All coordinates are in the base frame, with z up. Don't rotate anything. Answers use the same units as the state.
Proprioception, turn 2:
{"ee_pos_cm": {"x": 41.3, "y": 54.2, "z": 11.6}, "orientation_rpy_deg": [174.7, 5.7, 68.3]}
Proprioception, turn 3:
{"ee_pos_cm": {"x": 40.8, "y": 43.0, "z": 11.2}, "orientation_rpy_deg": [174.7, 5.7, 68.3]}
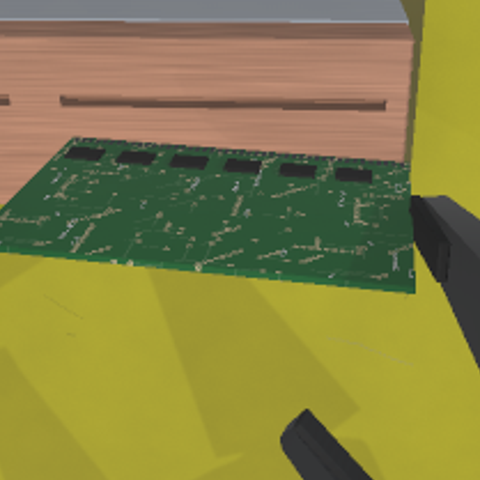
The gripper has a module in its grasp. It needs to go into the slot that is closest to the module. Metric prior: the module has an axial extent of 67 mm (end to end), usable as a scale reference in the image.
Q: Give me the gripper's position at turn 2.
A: {"x": 41.3, "y": 54.2, "z": 11.6}
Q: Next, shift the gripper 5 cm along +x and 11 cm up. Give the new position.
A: {"x": 45.8, "y": 43.0, "z": 22.2}
